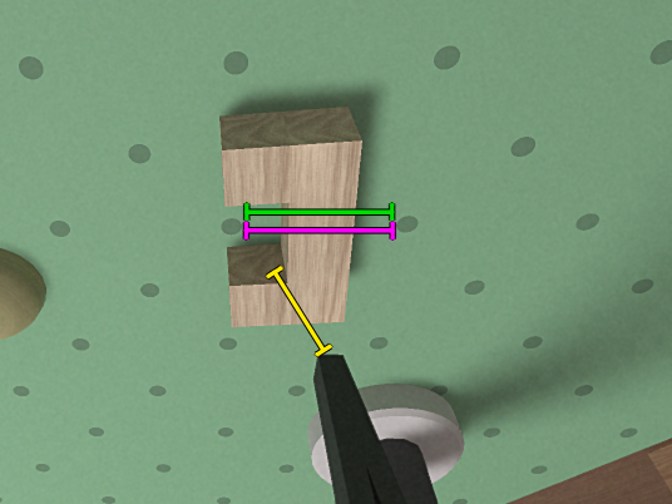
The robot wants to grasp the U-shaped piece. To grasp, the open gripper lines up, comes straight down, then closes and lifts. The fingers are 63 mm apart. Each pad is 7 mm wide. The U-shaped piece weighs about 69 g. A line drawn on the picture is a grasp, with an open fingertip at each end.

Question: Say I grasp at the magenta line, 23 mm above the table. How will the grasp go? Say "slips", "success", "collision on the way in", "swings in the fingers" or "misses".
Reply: success
